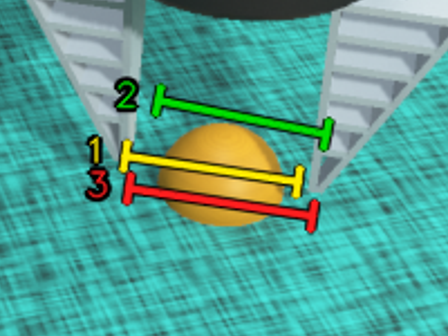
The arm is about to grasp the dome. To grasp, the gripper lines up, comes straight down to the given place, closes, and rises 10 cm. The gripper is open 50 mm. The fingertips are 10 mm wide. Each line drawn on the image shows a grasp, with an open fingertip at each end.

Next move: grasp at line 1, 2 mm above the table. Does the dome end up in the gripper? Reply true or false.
true
